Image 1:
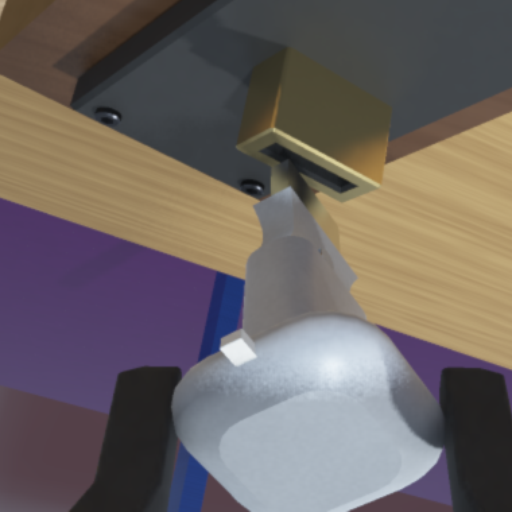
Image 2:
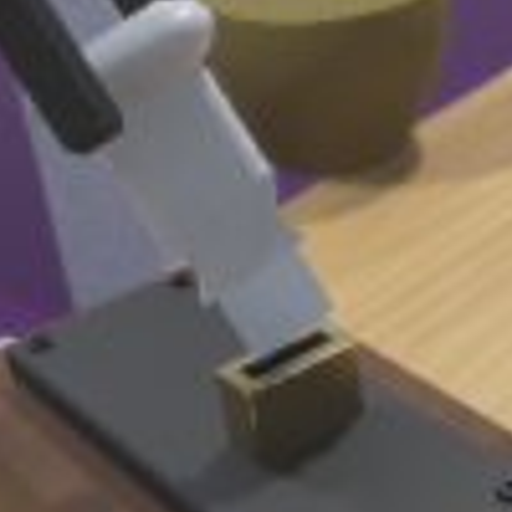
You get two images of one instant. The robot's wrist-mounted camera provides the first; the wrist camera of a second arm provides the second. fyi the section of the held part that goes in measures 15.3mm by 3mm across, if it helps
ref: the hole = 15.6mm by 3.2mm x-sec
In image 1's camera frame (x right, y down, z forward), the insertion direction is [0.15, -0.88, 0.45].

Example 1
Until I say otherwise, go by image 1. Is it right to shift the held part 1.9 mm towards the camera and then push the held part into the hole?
No. Tilt the held part's back end 6 degrees left and 30 degrees away from the camera, pivoting on its tip. Roll it 18 degrees counterclockwise, as seen from its back end. Then make that move, and guide it straight in.

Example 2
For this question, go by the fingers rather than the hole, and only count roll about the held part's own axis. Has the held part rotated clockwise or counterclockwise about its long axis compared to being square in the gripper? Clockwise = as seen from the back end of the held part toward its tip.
counterclockwise
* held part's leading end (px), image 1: (305, 196)
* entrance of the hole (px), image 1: (309, 169)
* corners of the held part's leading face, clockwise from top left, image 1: (273, 166), (289, 158), (337, 224), (321, 232)
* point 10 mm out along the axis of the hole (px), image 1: (299, 226)
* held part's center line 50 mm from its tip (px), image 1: (310, 437)
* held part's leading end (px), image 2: (295, 334)
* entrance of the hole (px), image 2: (286, 354)
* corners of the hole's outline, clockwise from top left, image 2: (242, 369), (317, 332), (329, 339), (254, 377)
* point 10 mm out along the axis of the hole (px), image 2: (279, 301)
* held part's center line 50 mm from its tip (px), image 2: (116, 55)
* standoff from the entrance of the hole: 3.9 mm
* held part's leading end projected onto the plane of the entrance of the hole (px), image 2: (297, 354)
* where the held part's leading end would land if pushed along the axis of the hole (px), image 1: (309, 174)

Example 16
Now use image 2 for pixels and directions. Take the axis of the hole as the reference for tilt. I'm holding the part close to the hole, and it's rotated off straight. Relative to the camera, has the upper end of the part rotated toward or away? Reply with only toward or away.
away

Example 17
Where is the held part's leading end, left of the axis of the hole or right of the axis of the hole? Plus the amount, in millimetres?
right, 1.8 mm
